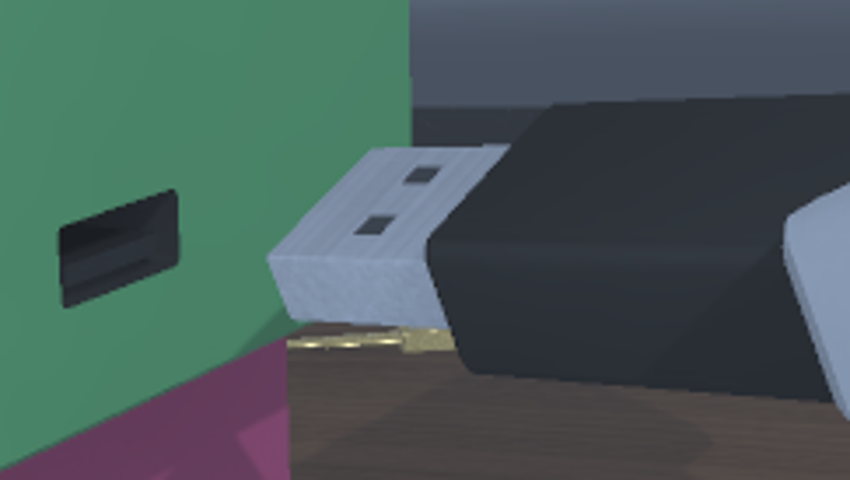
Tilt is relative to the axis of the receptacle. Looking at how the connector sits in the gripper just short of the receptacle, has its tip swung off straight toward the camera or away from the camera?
Its tip has swung 8° away from the camera.
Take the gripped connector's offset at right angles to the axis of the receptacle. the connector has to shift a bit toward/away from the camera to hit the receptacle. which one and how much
toward, 2.4 mm
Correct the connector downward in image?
Yes
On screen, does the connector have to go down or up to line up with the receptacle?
Down
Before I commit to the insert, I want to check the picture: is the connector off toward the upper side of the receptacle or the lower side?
It's off toward the upper side in the picture.
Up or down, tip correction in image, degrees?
Up 4°
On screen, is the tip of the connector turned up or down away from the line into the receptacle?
down
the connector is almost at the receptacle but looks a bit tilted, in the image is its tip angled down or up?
its tip is angled down.
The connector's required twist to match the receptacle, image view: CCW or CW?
CW
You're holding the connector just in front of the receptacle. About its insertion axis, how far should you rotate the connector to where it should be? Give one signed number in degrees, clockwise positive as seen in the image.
+21°
